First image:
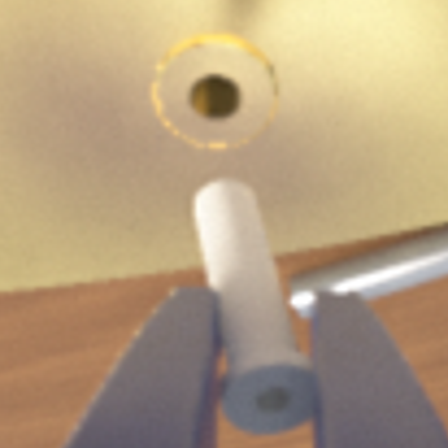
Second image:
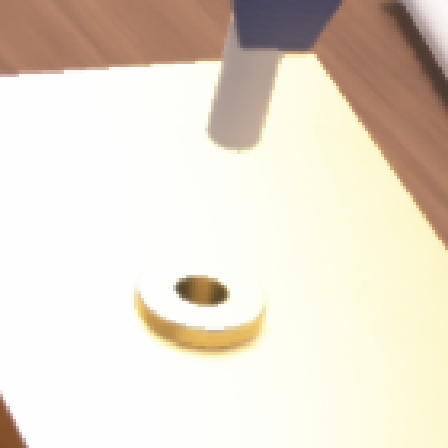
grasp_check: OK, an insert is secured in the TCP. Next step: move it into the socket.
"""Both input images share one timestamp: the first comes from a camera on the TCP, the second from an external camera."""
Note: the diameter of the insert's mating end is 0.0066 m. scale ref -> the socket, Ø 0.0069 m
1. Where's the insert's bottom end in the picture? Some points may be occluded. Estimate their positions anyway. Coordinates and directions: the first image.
(225, 205)
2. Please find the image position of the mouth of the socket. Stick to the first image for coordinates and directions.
(215, 97)
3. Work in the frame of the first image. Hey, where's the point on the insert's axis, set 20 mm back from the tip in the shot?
(253, 321)
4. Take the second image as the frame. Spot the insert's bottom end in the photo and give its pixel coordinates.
(233, 133)
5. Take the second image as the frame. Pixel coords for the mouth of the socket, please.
(201, 290)
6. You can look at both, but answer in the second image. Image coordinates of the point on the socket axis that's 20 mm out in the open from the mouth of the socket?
(225, 150)
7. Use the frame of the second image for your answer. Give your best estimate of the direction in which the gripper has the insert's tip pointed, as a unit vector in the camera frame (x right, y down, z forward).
[-0.08, 0.70, 0.71]
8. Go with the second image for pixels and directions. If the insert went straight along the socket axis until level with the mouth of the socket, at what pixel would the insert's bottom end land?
(204, 302)
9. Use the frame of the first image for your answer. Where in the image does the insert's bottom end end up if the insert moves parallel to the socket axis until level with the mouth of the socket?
(234, 97)
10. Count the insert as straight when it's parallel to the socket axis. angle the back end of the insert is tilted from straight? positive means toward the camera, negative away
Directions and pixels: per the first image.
+2°
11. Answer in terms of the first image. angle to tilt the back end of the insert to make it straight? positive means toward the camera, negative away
-2°
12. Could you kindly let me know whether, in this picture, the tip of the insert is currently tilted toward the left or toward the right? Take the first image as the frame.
The tip is tilted toward the left.
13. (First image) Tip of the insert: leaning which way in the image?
Left
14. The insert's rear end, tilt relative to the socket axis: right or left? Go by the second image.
Right
